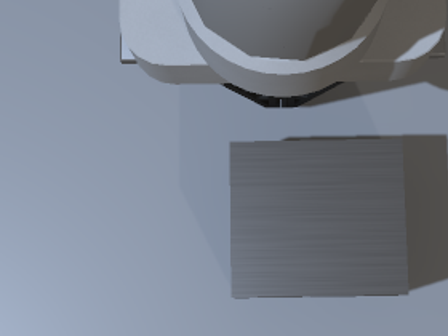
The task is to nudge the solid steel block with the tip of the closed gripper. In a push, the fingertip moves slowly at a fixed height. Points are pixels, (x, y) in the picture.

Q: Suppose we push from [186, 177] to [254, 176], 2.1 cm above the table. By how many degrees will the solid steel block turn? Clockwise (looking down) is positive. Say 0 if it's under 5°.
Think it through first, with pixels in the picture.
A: In the picture, it goes mostly right.
The center of mass is at [315, 221].
The push's line passes above the center of mass.
Pushing right, above the center of mass, turns it clockwise.
Answer: 12
